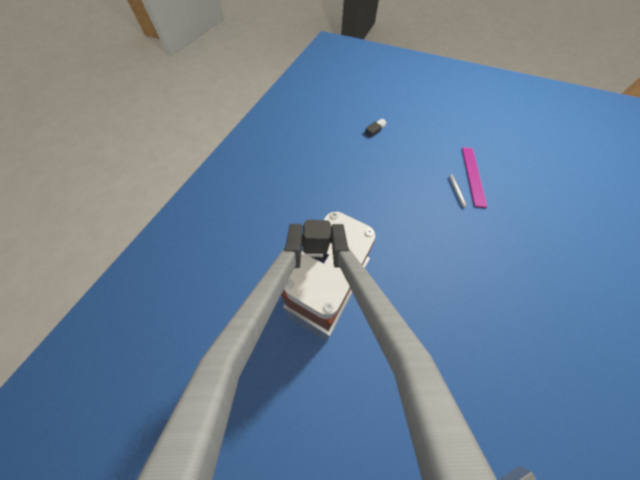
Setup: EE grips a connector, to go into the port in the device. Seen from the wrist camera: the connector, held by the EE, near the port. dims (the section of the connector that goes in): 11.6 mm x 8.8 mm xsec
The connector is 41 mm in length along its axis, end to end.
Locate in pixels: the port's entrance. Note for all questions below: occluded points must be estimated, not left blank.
[318, 255]

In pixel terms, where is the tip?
[314, 252]

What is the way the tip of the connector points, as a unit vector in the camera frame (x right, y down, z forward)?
[-0.08, 0.41, 0.91]

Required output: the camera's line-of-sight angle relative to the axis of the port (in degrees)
24

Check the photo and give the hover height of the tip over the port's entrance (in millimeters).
3.3

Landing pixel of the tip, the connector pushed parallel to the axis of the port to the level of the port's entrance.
[314, 254]

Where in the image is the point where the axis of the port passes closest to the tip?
[318, 253]

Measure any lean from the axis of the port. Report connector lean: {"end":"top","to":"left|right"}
{"end":"top","to":"right"}

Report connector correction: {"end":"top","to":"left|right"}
{"end":"top","to":"left"}

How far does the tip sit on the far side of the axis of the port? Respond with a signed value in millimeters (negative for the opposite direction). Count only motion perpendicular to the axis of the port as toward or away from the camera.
0.6

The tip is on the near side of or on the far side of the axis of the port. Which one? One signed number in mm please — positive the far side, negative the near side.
0.6

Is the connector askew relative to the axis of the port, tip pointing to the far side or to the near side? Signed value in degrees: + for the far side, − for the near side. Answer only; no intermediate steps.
5

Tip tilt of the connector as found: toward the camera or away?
As found, the tip is tilted 5° away from the camera.

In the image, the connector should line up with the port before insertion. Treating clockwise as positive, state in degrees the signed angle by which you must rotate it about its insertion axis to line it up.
+30°

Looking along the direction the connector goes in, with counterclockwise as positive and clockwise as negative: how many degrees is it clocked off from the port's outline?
30°
